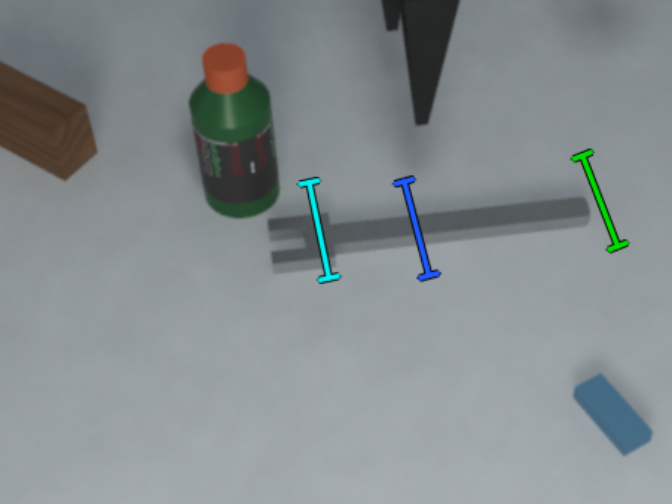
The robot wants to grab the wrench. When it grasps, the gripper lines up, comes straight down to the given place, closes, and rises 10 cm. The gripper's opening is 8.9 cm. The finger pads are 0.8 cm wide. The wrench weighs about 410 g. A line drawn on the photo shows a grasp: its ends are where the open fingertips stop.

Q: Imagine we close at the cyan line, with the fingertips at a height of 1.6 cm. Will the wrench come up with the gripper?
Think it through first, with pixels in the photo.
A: Open fingertips: [309, 182] and [329, 278]
Way in: clear.
Between the pads: nothing. They close 0.5 cm short of it.
Answer: No
